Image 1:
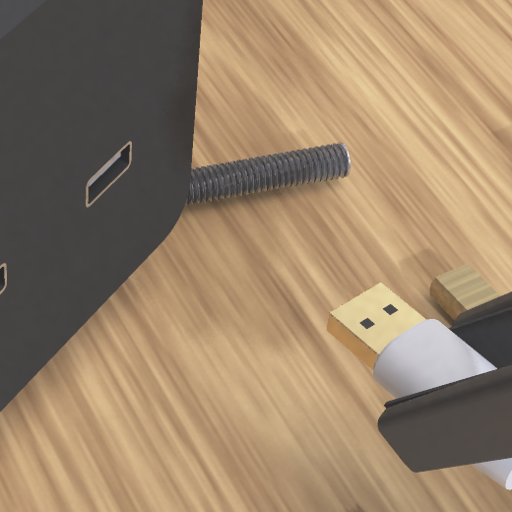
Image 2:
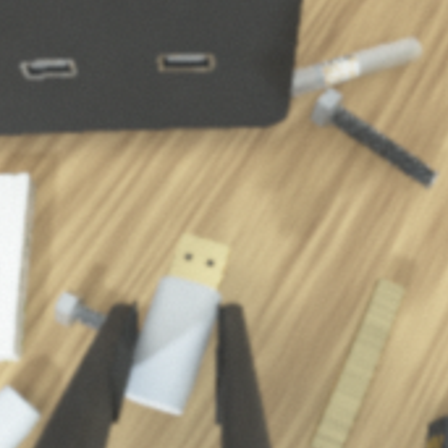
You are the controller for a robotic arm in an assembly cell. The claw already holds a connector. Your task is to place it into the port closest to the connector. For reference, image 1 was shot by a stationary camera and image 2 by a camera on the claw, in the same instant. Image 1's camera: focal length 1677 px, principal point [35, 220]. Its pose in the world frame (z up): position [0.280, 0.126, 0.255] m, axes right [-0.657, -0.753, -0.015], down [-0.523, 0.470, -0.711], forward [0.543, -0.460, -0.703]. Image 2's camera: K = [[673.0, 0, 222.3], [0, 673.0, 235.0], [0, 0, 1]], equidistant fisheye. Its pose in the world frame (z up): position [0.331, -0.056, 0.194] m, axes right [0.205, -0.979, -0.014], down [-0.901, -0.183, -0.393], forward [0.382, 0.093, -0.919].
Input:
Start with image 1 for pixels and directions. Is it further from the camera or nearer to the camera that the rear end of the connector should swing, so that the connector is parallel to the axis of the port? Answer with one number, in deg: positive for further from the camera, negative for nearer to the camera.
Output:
12
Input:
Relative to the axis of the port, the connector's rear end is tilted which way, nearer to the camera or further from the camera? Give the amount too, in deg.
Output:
12° nearer
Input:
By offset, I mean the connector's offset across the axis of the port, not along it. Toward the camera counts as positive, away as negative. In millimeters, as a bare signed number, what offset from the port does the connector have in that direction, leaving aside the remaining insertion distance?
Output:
-10.0
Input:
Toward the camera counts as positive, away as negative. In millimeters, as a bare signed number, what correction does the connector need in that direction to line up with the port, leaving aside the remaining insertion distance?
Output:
10.0
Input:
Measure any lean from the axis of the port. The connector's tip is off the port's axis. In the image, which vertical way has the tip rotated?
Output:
Up
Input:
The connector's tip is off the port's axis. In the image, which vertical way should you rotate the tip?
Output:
Down
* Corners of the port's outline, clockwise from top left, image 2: [160, 57], [210, 56], [211, 68], [162, 69]
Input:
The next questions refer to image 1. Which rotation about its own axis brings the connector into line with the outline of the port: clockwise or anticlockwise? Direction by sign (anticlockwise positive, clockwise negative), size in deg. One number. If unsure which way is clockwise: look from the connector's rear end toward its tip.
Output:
1
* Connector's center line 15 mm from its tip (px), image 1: [417, 359]
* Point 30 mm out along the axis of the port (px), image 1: [256, 245]
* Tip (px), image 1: [353, 305]
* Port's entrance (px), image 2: [186, 62]
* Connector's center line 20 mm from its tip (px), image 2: [180, 319]
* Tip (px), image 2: [207, 242]
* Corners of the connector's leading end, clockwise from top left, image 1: [328, 312], [380, 280], [377, 299], [325, 330]
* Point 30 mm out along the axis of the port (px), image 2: [183, 163]
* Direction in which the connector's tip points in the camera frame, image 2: [0.29, -0.88, 0.38]
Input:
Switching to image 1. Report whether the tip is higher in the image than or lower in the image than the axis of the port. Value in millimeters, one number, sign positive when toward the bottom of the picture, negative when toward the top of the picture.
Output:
2.0
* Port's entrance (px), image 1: [108, 173]
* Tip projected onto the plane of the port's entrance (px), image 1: [124, 194]
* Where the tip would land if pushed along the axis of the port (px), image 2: [207, 82]
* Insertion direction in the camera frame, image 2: [-0.01, -0.92, 0.39]
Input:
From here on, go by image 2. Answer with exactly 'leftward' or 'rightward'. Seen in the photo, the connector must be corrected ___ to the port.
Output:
leftward
